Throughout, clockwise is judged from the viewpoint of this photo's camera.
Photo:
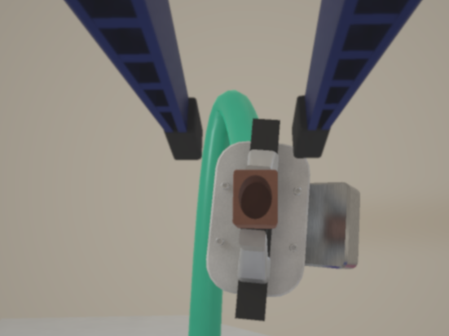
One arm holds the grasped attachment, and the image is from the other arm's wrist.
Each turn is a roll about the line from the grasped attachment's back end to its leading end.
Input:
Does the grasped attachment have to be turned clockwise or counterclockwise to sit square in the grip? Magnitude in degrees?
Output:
4.4° clockwise
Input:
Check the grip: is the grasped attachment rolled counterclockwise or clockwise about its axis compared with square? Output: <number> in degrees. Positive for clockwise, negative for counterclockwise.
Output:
-4.4
